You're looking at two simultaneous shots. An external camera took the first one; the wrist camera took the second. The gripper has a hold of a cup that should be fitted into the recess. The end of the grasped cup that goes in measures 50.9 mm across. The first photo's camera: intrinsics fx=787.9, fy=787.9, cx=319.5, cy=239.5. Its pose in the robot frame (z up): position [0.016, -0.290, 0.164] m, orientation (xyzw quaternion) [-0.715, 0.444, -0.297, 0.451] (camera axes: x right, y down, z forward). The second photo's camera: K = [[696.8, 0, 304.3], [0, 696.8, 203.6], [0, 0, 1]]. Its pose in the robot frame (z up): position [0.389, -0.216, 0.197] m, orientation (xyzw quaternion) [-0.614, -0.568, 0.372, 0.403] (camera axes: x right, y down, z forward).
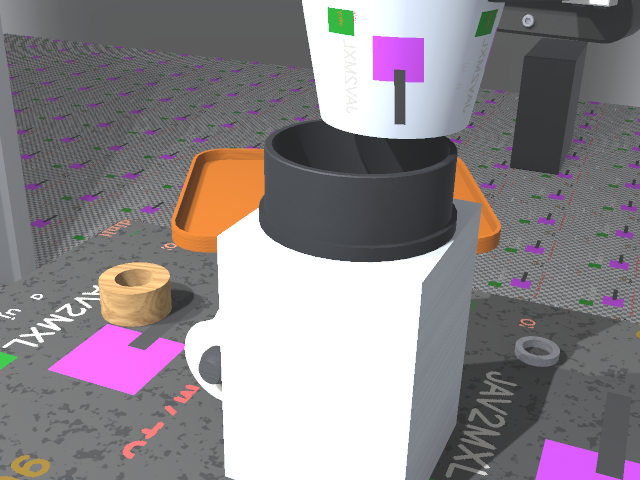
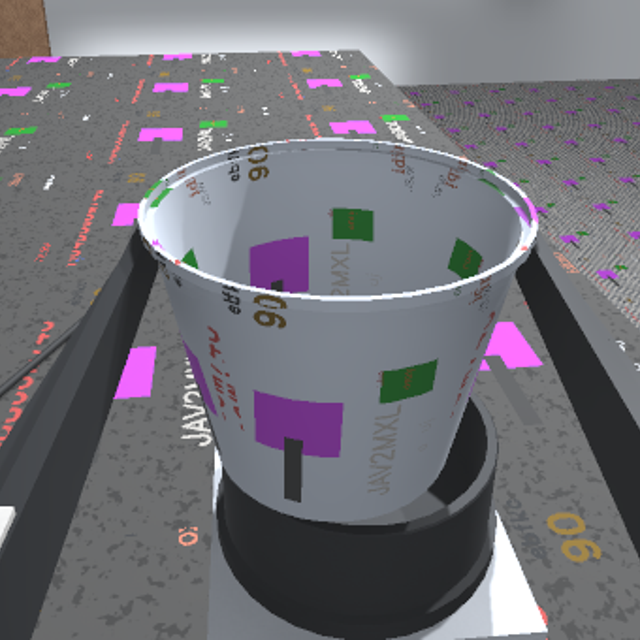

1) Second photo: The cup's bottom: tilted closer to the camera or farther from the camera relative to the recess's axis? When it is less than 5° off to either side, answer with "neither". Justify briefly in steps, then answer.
Bottom at x=331, y=428
50 mm back along its center line: x=335, y=223
If it were straight, that would be at x=335, y=223
The difference has a component of 0.0 px farther from the camera
At about 2.19 px/mm, that's 0.0 / 2.19 = 0.0 mm
Its upper end leans asin(0.0 / 50) = 0° that way
Answer: neither
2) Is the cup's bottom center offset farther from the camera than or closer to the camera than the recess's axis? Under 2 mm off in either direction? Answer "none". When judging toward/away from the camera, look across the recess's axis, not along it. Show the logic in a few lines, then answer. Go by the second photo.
The second photo: bottom at x=331, y=428, recess at x=357, y=421
The first photo: bottom at x=394, y=116, recess at x=360, y=143
Let g be the gap along the axis, d the offset away from the second photo's camera, and s the offset to the right in the second photo
s ≈ -6.0 mm
In the second photo it looks -1.7 mm out along the axis: 0.76 g + 0.65 d + 0.01 s = -1.7
In the first photo it looks 9.7 mm out along the axis: 0.95 g - 0.26 d + 0.15 s = 9.7
Solving: g = 7.9 mm, d = -11.8 mm
Answer: Closer
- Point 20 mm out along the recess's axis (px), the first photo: x=363, y=86
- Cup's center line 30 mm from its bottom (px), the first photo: x=399, y=28
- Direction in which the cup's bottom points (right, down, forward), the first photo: [-0.02, 0.91, 0.42]
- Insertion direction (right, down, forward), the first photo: [-0.02, 0.91, 0.42]
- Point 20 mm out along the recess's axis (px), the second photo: x=360, y=352
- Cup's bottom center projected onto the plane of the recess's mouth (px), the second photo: x=330, y=456
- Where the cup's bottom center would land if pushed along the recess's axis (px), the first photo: x=392, y=139
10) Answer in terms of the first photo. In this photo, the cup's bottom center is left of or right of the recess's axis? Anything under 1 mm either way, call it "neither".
Right
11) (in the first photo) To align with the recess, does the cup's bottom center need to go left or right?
Left
